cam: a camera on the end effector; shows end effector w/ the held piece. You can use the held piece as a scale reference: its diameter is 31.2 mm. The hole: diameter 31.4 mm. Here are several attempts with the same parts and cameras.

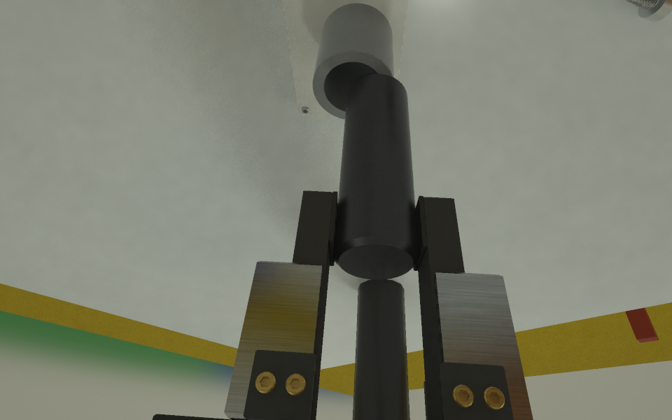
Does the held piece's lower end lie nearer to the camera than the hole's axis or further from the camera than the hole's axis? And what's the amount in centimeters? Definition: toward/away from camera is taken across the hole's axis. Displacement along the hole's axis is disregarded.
0.03 cm further
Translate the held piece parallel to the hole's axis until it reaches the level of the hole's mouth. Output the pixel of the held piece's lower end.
[376, 89]
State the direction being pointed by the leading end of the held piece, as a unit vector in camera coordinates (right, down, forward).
[0.06, -0.81, 0.59]
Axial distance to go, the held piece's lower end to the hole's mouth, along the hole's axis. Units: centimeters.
0.71 cm

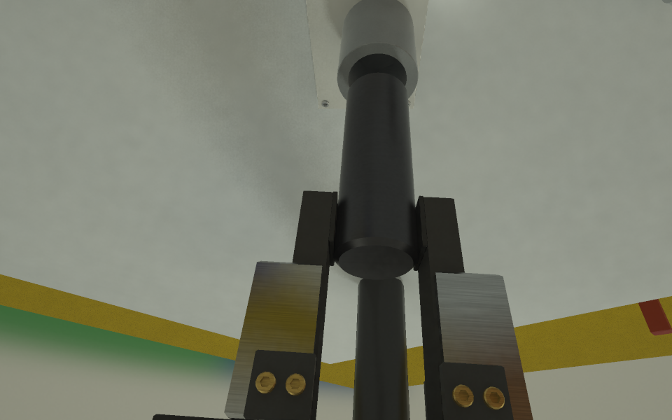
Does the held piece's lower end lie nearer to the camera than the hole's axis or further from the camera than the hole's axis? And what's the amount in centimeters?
0.00 cm
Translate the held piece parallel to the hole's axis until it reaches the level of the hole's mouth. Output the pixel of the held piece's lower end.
[377, 80]
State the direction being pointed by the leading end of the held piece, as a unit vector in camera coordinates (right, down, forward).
[0.06, -0.81, 0.58]
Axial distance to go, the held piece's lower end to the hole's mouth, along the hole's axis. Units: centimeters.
1.40 cm

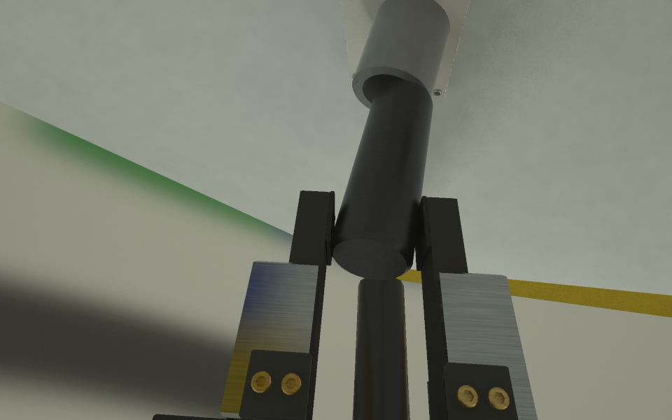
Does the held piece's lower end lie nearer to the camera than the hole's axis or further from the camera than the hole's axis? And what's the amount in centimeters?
0.46 cm nearer
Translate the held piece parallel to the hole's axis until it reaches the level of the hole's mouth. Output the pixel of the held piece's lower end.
[406, 93]
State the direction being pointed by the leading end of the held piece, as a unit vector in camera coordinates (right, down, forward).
[0.23, -0.76, 0.60]
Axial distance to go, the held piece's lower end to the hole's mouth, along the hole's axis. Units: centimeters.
0.73 cm

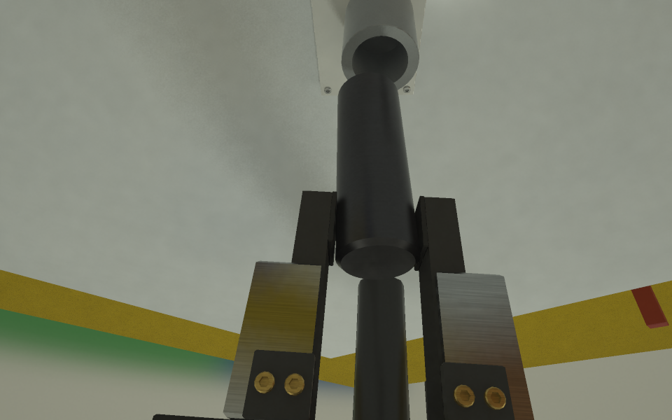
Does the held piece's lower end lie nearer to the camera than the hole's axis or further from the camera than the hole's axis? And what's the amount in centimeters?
0.02 cm further
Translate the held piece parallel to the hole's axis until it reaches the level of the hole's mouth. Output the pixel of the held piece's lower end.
[368, 63]
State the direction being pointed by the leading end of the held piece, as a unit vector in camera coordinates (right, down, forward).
[0.00, -0.82, 0.58]
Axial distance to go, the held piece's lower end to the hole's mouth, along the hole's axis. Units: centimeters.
2.93 cm

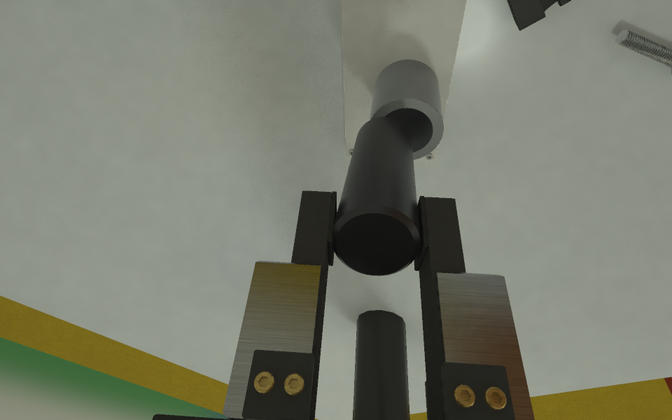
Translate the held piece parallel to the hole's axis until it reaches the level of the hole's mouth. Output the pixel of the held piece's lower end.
[384, 131]
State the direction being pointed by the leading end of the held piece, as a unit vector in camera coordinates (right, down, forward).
[0.13, -0.53, 0.84]
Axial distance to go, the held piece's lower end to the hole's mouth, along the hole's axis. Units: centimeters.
1.09 cm

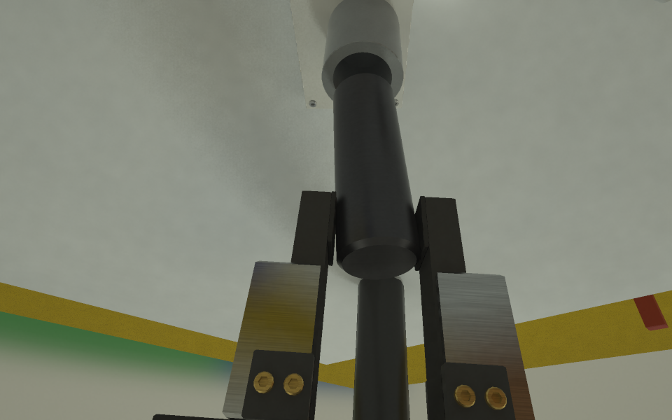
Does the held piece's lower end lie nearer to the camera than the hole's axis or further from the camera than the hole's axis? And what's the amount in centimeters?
0.21 cm further
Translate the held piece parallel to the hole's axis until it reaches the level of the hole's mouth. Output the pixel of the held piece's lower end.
[363, 83]
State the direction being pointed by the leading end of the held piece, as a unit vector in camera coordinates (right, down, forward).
[-0.03, -0.81, 0.58]
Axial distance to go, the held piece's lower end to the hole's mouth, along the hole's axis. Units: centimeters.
1.21 cm
